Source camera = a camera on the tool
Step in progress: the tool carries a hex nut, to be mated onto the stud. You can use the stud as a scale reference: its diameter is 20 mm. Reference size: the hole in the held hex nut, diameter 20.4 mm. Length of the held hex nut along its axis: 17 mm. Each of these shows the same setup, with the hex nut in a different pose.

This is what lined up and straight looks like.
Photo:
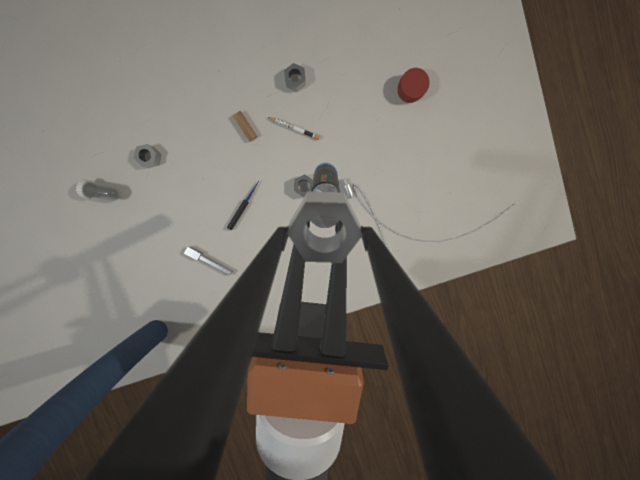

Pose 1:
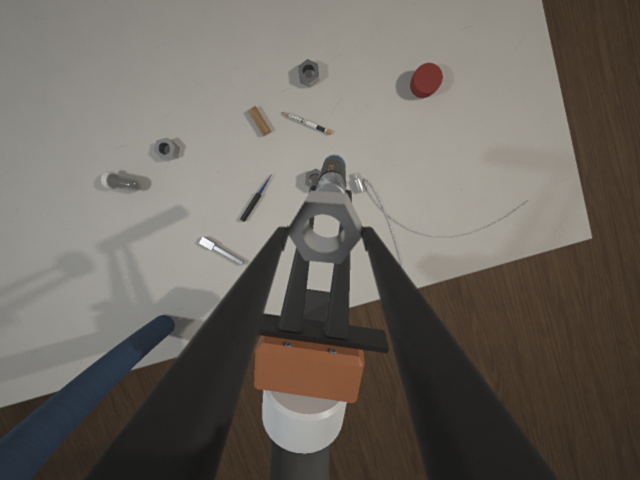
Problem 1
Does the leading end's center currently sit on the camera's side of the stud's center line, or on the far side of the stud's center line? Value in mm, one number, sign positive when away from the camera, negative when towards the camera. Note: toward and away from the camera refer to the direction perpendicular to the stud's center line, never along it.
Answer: +3.8
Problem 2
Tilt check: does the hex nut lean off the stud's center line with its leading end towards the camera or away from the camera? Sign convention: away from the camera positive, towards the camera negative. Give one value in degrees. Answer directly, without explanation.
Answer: -1
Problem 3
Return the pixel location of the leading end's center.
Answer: (327, 220)

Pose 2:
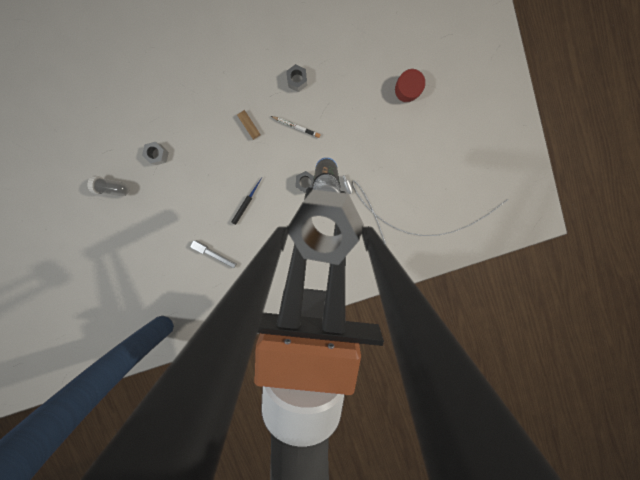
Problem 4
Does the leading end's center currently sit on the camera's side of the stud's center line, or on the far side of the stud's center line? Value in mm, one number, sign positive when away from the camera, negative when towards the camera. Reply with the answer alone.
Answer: +0.1
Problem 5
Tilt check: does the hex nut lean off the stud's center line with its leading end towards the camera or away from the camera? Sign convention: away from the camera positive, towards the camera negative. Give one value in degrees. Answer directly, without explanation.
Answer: -5
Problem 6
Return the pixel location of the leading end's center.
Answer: (329, 219)

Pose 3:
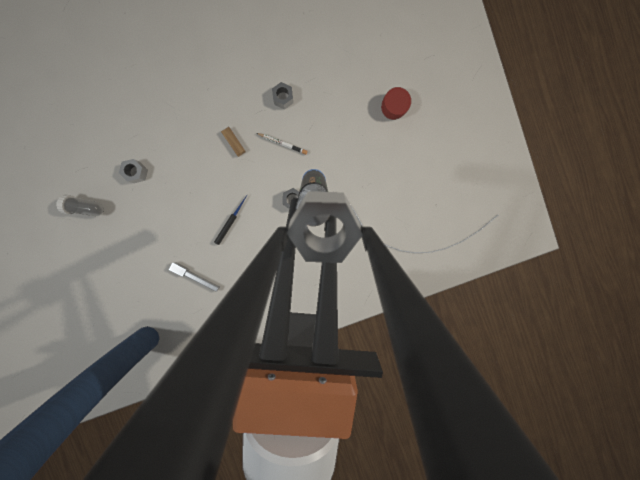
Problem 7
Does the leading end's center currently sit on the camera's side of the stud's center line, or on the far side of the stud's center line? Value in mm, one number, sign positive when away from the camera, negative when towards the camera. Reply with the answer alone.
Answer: +3.2
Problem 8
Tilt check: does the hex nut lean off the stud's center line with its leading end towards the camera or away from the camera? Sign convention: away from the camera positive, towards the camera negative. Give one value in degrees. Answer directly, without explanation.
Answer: -4
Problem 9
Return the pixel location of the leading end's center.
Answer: (324, 220)
